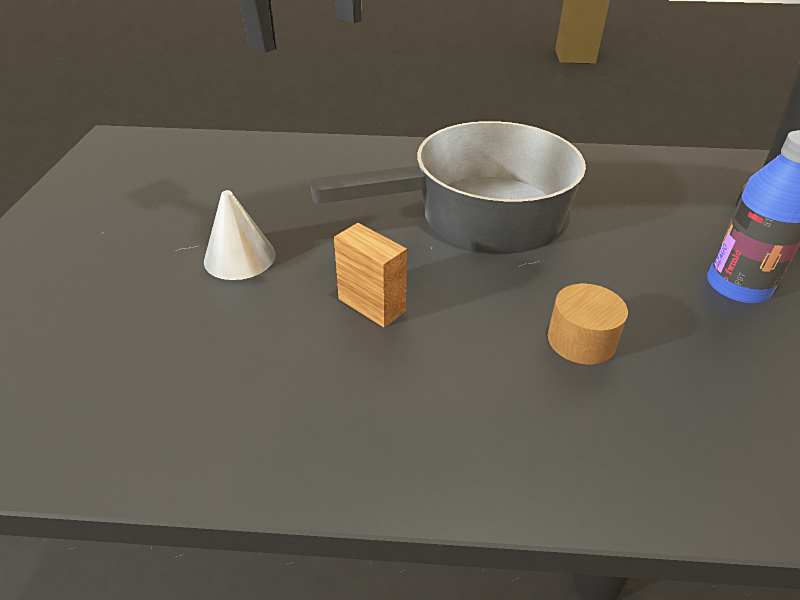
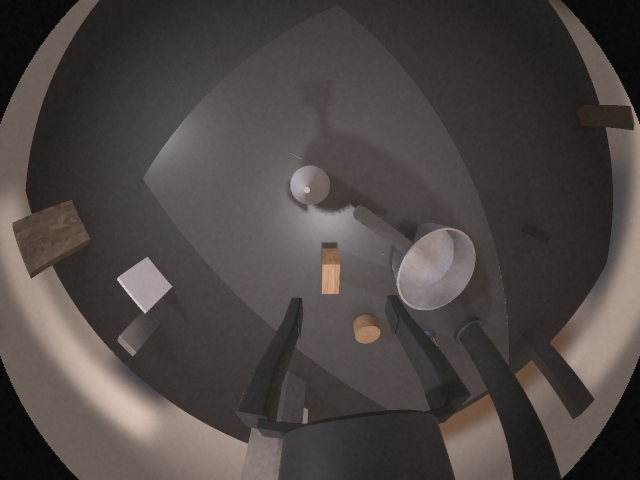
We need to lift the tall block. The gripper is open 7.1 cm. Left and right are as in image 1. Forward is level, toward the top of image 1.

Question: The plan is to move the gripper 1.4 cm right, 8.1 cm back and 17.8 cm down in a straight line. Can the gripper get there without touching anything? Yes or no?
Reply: No
